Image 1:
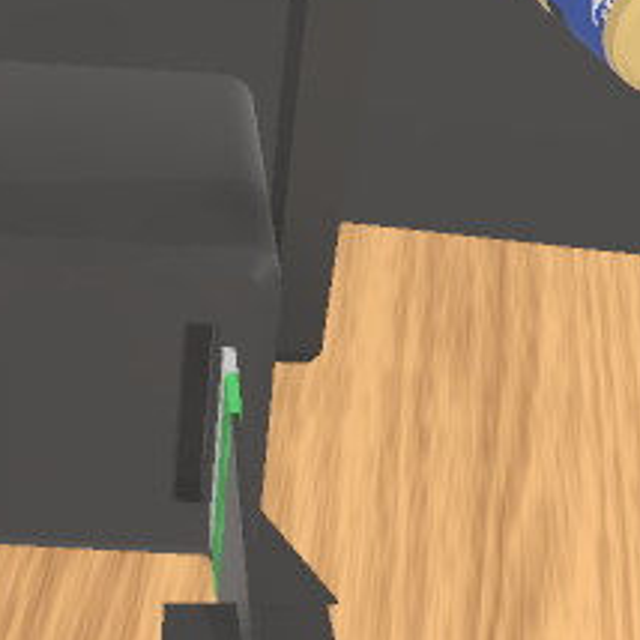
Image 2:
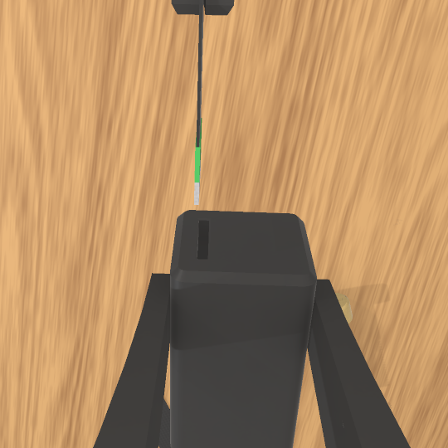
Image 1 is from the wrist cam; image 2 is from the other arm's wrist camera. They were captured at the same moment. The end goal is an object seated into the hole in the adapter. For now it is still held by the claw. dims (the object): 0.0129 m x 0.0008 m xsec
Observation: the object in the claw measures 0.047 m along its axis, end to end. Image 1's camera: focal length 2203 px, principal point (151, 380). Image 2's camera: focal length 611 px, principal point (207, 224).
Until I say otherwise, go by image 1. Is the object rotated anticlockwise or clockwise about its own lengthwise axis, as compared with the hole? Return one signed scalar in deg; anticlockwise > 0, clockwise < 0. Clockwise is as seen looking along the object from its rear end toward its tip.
0
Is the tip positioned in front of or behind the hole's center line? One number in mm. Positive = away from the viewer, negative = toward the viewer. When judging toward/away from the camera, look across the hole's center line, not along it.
-4
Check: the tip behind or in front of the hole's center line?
in front
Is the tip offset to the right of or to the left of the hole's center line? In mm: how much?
right, 2 mm
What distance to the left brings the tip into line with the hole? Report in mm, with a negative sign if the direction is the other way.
2
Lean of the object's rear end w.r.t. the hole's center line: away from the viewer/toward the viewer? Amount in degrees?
0°
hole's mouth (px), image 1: (194, 416)
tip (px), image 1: (222, 437)
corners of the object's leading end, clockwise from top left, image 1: (223, 347), (234, 347), (221, 523), (210, 523)
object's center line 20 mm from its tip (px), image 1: (234, 587)
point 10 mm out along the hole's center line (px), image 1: (198, 479)
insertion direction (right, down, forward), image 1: [-0.01, -0.41, 0.91]
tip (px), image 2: (197, 186)
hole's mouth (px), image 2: (203, 237)
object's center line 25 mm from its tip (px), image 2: (200, 37)
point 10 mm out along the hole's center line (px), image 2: (204, 189)
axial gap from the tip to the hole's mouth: 13 mm
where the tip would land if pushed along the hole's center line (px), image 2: (195, 250)
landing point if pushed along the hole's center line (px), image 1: (216, 359)
